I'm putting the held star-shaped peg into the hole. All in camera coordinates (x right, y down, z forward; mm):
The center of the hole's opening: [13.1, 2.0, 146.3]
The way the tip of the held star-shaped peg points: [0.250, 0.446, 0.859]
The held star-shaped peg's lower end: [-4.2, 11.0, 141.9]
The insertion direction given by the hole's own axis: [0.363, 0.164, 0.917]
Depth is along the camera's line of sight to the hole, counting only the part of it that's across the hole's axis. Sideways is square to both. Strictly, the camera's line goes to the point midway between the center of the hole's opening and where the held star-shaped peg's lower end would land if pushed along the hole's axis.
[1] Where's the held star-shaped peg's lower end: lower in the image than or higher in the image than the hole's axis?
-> lower
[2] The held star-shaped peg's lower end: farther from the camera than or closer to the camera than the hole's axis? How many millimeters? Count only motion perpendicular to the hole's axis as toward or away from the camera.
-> farther, 10 mm
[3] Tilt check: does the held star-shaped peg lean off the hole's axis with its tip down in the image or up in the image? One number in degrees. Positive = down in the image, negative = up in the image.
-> +18
